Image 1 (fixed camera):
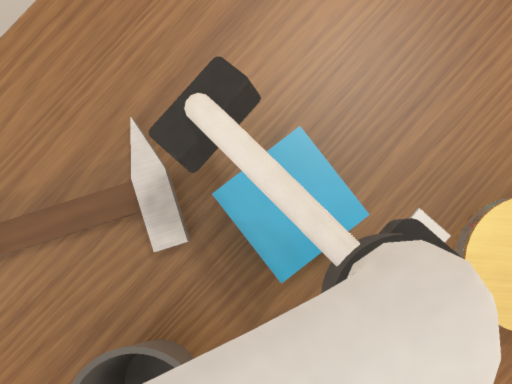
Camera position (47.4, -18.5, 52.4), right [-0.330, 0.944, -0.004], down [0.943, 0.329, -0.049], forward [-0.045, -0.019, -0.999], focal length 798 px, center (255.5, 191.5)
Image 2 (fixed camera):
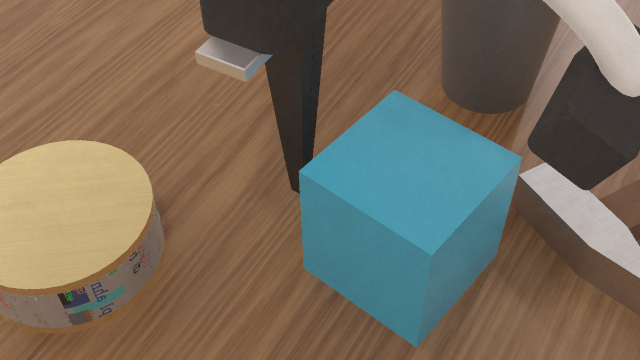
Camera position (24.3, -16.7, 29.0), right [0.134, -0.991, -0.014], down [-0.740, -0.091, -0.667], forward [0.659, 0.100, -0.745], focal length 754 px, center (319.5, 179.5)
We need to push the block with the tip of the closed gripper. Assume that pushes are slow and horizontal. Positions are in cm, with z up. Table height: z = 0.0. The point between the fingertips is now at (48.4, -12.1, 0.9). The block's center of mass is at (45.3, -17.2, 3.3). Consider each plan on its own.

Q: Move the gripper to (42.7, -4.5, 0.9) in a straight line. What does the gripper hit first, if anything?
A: The can

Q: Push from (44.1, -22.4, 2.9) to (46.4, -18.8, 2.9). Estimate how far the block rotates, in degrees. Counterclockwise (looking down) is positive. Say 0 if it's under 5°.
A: 24

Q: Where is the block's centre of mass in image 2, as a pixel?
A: (405, 216)

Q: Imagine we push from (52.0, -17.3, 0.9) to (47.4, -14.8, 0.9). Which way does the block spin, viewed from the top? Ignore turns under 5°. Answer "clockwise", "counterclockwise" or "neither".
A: counterclockwise

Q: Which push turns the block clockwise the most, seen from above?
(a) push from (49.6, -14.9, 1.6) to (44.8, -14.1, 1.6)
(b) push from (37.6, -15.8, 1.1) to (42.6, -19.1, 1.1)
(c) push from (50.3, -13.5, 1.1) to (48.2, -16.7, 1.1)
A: (c)

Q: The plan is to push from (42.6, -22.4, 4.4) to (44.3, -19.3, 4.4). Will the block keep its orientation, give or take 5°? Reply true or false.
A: true
